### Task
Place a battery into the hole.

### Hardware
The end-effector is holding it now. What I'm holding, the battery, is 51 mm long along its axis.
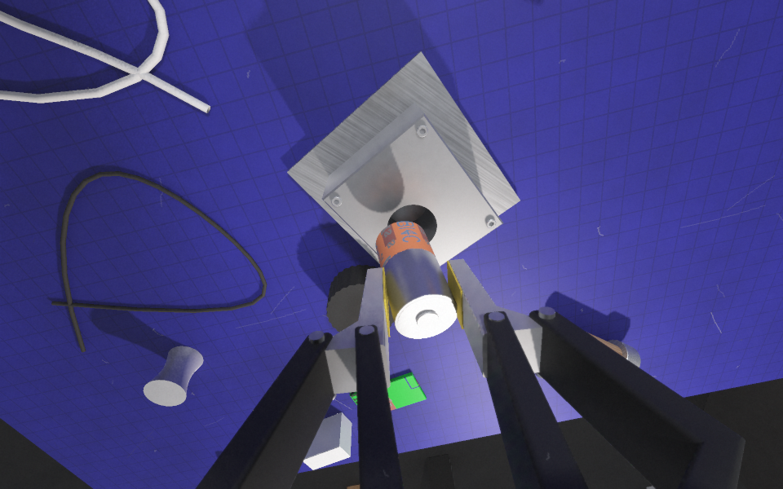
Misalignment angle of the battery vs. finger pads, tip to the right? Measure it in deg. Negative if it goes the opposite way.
-7

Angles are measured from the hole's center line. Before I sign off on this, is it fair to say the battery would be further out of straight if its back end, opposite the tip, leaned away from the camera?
Yes

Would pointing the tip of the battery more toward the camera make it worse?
Yes

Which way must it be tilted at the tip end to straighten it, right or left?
right
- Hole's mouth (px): (412, 227)
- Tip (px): (400, 242)
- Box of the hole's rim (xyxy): [387, 204, 436, 249]
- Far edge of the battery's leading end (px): (404, 260)
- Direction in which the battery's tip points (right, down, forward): [-0.19, -0.61, 0.77]
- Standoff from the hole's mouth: 15 mm
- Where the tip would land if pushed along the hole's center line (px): (398, 228)
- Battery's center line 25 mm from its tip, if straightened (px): (405, 269)
